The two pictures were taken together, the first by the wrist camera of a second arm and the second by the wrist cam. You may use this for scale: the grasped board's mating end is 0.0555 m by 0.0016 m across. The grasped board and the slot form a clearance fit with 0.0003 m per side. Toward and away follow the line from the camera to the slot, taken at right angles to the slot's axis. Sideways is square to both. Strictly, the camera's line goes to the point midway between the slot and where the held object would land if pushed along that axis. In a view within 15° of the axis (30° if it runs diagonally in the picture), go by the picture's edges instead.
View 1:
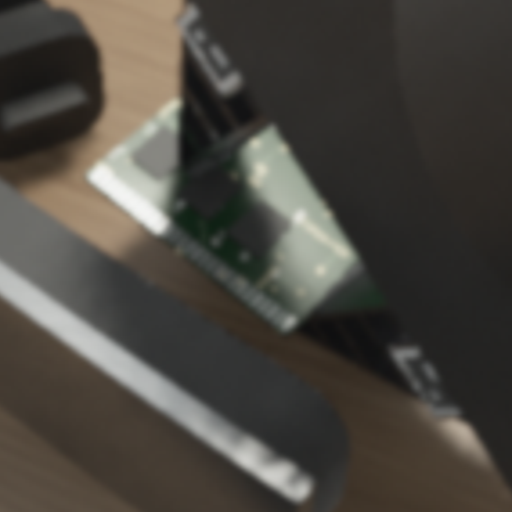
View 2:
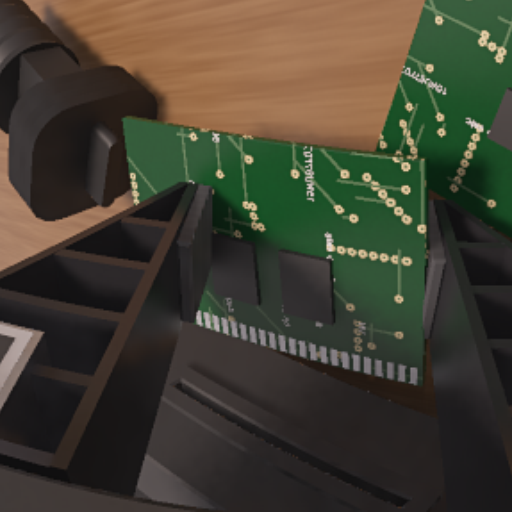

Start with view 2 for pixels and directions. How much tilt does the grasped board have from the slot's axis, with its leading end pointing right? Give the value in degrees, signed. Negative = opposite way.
0.0
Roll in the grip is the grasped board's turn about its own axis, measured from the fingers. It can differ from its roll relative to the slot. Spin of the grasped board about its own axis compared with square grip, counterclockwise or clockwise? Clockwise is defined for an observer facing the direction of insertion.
Clockwise
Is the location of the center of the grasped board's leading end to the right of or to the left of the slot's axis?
Right
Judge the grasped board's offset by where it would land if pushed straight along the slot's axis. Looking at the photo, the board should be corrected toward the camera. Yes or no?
Yes
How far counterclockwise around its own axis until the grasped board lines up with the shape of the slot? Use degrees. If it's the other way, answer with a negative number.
-11.0
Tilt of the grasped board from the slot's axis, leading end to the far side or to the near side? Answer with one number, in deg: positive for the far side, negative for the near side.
0.0
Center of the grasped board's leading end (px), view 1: (182, 255)
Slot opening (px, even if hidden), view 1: (125, 309)
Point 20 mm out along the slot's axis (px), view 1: (189, 247)
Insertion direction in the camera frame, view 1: [-0.58, 0.56, -0.60]
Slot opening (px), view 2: (276, 440)
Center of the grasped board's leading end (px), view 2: (274, 347)
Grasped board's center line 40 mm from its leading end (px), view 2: (255, 143)
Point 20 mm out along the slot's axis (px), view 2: (267, 363)
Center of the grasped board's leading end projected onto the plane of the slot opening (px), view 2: (282, 423)
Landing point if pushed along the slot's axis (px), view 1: (118, 316)
